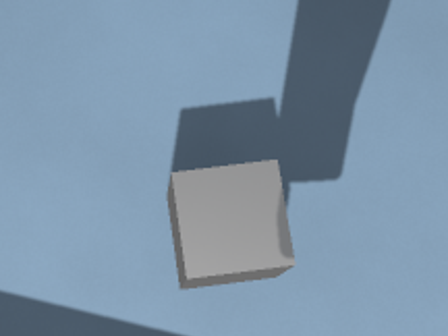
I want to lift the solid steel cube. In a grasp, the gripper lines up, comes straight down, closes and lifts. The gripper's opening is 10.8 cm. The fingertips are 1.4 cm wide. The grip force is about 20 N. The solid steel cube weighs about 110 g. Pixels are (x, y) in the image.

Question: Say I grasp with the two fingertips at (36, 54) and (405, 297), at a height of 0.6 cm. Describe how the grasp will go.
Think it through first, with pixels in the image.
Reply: Way in: clear.
The fingers overlap it by 1.8 cm from their tips.
They meet a corner or a slope.
That's too steep for friction to hold.
Answer: It slips out as the fingers close.
